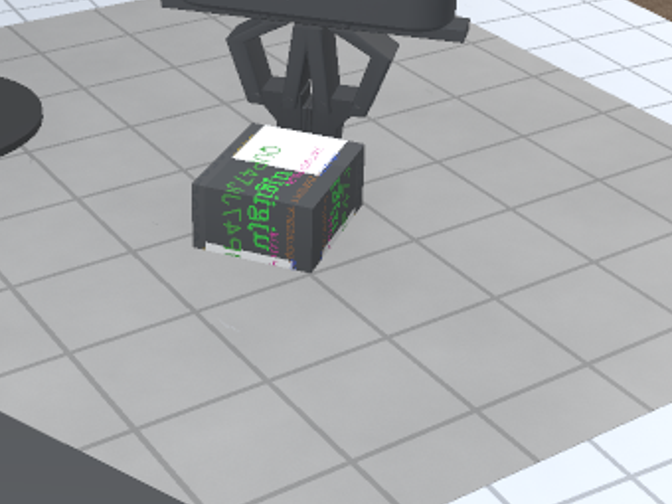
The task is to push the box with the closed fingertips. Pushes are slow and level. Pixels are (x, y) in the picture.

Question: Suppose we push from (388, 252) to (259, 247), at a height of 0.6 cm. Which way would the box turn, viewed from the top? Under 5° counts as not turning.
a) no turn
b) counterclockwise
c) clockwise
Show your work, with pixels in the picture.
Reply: In the picture, it goes mostly left.
The center of mass is at (280, 194). Projected to the push's height, it's at (280, 213).
The push's line passes below the center of mass.
Pushing left, below the center of mass, turns it clockwise.
Answer: c
